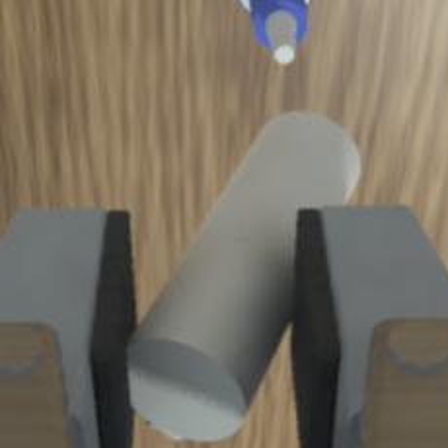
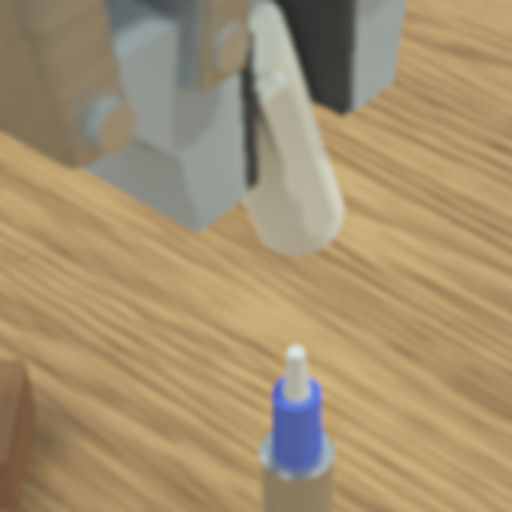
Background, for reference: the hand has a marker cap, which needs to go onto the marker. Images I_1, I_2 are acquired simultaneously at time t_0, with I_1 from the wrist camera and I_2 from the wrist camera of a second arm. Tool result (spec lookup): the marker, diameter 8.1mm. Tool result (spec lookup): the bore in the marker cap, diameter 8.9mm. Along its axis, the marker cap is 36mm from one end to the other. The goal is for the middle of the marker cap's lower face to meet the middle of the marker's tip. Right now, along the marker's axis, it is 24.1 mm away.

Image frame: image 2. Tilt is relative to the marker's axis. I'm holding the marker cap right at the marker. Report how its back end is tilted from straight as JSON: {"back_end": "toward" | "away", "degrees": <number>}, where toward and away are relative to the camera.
{"back_end": "toward", "degrees": 19}

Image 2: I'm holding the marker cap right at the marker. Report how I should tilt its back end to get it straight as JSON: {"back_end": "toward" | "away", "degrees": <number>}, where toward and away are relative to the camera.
{"back_end": "away", "degrees": 19}

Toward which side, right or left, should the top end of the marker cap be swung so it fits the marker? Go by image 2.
right

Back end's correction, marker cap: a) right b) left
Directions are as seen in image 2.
a

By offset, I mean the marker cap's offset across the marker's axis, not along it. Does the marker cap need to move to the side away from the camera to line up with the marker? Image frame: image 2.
No

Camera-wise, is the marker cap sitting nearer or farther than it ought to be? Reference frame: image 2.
farther
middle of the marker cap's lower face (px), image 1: (308,156)
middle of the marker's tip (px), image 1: (284,54)
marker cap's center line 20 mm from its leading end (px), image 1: (246,270)
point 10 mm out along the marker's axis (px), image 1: (289,93)
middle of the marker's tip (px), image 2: (296,351)
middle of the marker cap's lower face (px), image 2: (299,217)
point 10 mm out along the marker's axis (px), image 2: (295,301)
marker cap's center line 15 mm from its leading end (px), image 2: (274,152)
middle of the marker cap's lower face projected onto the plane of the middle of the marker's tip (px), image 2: (300,347)
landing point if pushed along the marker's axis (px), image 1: (293,54)

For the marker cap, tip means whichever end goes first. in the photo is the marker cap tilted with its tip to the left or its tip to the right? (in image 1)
right

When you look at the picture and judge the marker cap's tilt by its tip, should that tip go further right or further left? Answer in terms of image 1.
The tip should go further left.
